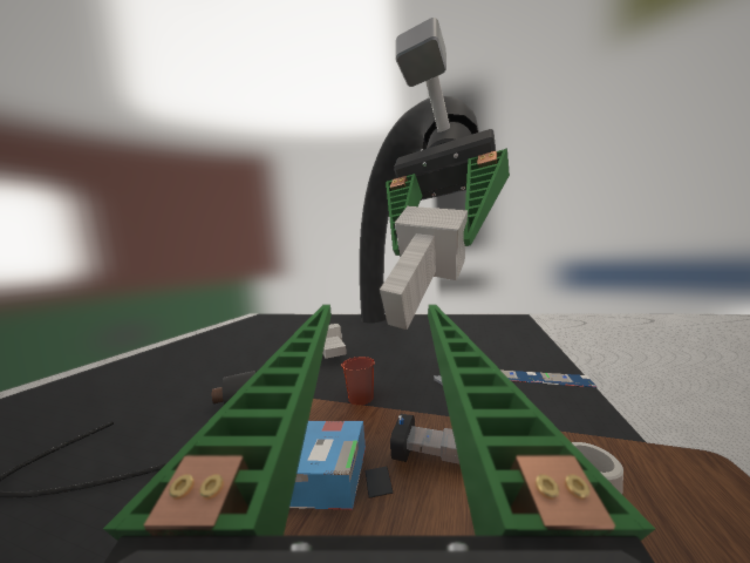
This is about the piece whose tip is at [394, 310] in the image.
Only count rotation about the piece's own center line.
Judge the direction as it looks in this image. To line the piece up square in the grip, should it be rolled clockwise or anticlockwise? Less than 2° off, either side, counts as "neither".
Anticlockwise
